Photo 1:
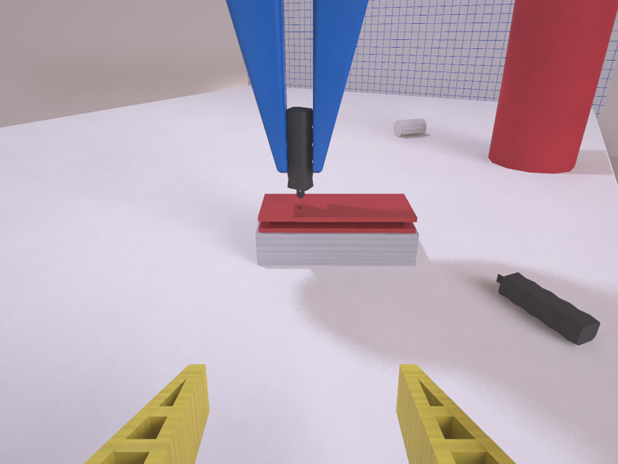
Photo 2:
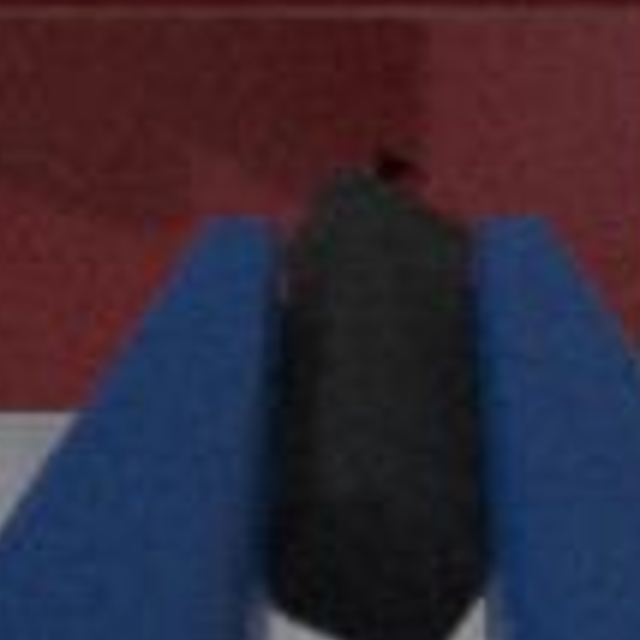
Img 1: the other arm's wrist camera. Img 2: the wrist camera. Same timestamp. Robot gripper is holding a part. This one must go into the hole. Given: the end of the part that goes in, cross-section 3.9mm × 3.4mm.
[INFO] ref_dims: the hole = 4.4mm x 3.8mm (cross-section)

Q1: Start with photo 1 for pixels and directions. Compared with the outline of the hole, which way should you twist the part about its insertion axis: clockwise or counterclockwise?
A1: Twist it counterclockwise.
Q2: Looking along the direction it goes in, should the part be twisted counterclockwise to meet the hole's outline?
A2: Yes.
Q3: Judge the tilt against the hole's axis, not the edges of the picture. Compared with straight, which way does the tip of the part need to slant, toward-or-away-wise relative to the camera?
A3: Toward the camera
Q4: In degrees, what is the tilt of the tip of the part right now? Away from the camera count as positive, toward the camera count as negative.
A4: +3.3°
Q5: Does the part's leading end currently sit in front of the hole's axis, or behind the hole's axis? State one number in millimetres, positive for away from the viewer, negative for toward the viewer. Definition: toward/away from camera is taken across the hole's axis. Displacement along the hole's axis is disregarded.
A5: -0.1
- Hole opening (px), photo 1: (298, 207)
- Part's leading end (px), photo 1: (300, 197)
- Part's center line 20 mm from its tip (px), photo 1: (300, 156)
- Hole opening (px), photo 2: (395, 174)
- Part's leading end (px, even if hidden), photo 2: (378, 214)
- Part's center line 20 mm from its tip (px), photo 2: (378, 369)
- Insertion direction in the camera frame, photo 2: [0.00, -0.49, 0.87]
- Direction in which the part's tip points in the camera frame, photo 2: [0.00, -0.44, 0.90]
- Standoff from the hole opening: 5.5 mm
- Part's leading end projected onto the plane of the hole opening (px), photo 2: (378, 174)
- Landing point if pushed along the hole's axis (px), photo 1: (300, 207)
